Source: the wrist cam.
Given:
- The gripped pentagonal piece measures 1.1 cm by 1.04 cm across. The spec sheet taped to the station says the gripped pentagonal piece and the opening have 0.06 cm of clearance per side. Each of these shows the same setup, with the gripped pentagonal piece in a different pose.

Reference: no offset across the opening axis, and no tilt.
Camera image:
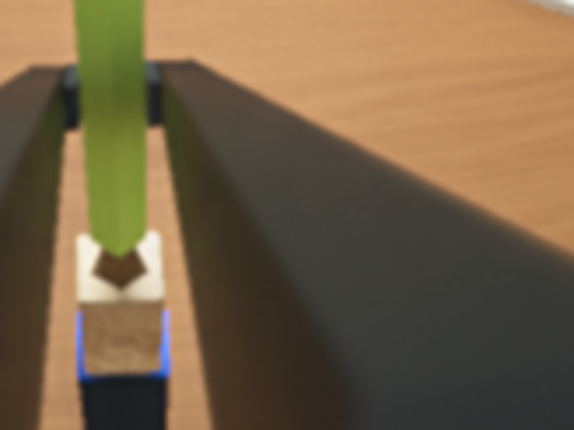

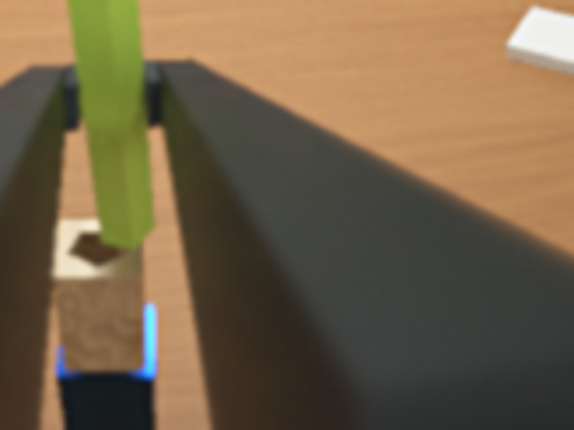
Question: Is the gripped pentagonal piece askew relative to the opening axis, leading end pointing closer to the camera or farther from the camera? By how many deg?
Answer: farther, 12°
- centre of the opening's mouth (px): (98,246)

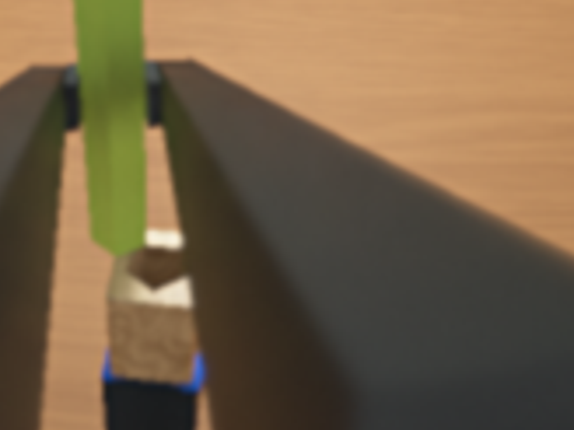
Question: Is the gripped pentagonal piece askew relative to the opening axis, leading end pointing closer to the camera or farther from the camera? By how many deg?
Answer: 0°
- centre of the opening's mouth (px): (158,265)

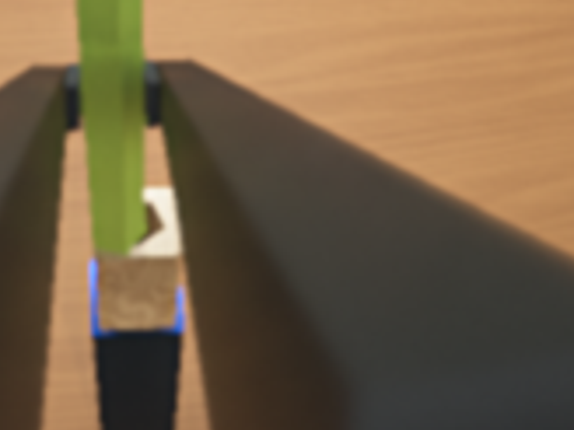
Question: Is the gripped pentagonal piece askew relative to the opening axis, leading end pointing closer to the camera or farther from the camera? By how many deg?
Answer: closer, 3°
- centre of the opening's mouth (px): (135,222)

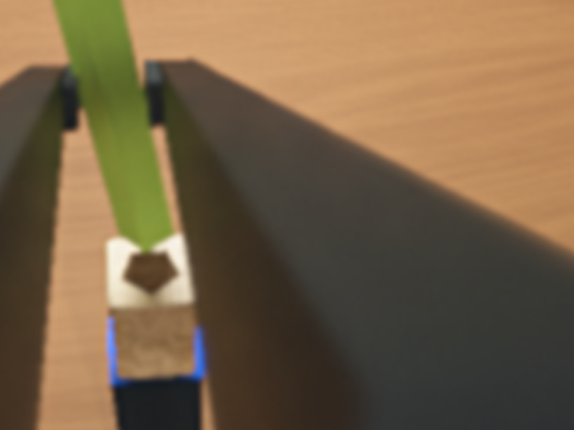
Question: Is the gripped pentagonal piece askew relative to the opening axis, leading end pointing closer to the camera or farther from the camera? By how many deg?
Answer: farther, 1°
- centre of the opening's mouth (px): (150,270)

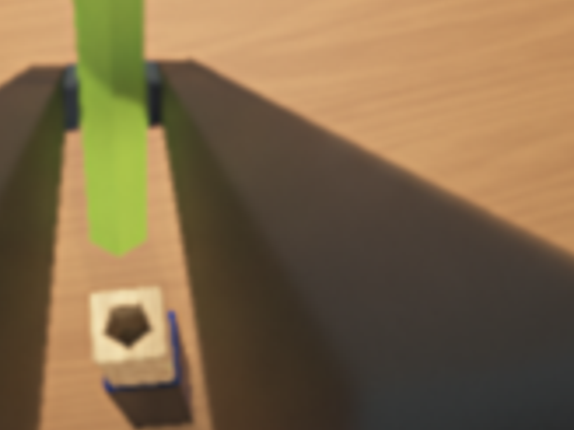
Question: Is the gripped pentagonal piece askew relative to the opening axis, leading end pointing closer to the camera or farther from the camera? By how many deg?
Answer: closer, 15°
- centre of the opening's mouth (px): (127,324)

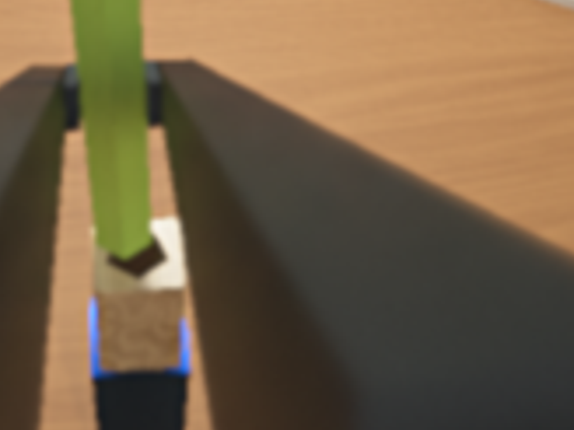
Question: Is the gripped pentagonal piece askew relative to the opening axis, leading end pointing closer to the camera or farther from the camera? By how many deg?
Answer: 0°
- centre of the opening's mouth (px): (137,253)
